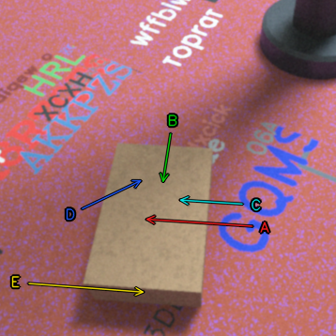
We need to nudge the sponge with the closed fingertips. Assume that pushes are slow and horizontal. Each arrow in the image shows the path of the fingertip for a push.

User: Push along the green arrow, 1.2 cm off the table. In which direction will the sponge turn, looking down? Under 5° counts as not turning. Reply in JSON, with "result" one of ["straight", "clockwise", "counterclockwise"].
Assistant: {"result": "straight"}
